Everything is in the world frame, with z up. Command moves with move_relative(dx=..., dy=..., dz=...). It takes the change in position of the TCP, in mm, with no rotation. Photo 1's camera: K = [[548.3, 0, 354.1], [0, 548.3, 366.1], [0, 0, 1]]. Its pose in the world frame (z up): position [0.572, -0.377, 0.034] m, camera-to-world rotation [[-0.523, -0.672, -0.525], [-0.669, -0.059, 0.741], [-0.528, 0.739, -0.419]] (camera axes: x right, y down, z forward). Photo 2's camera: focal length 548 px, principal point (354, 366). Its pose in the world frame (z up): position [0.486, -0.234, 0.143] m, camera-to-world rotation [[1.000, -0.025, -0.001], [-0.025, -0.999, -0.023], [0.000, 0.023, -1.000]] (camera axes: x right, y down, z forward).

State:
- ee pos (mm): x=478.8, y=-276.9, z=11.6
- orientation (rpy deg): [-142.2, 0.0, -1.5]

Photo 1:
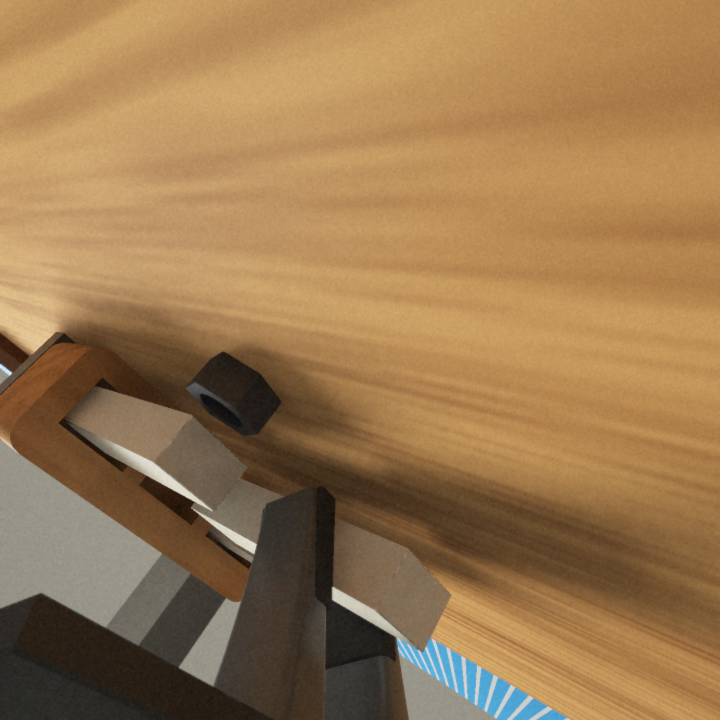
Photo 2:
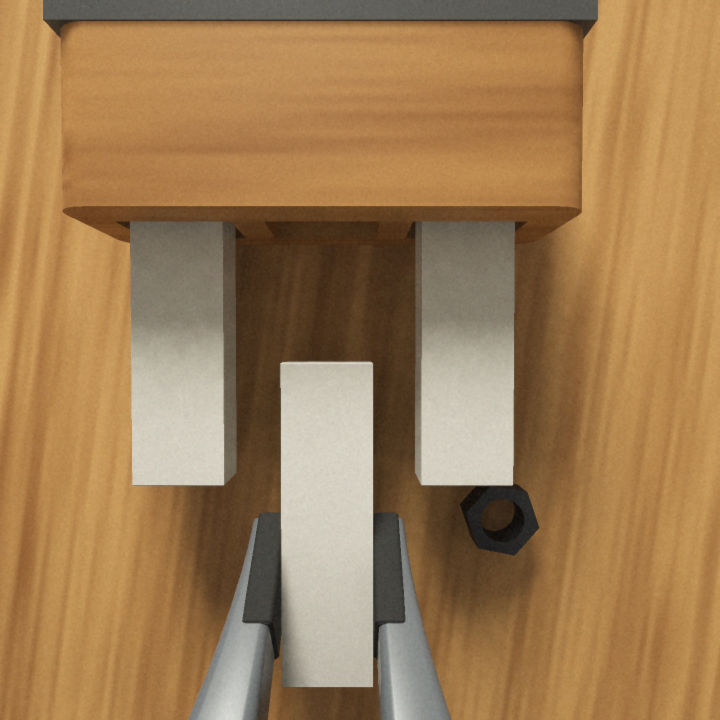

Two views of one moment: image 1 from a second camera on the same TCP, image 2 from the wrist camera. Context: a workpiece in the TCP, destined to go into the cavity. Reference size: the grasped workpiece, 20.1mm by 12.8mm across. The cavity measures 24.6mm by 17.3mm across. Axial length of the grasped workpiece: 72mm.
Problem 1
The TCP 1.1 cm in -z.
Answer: move_relative(dx=0.0, dy=0.0, dz=-11.0)
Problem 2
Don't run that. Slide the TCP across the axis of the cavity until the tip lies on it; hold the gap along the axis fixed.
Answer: move_relative(dx=-1.0, dy=0.0, dz=-0.3)
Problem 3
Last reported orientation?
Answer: [-142.2, 0.0, -1.5]
